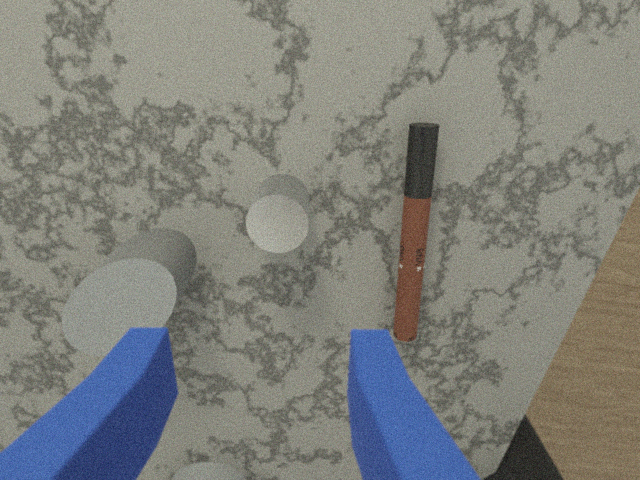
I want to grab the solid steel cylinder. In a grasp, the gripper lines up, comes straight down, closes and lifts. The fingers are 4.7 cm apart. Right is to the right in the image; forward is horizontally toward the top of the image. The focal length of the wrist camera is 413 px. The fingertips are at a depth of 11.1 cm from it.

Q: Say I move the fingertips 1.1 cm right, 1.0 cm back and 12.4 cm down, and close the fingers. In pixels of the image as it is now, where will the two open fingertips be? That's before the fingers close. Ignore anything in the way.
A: (265, 223) and (350, 224)

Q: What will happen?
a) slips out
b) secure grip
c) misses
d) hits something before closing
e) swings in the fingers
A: d

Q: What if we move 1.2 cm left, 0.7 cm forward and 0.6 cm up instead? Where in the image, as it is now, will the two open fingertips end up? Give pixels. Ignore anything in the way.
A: (114, 358) and (304, 359)

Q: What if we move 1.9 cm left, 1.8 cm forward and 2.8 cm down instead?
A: (132, 256) and (283, 257)

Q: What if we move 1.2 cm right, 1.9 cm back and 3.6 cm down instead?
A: (245, 336) and (372, 337)
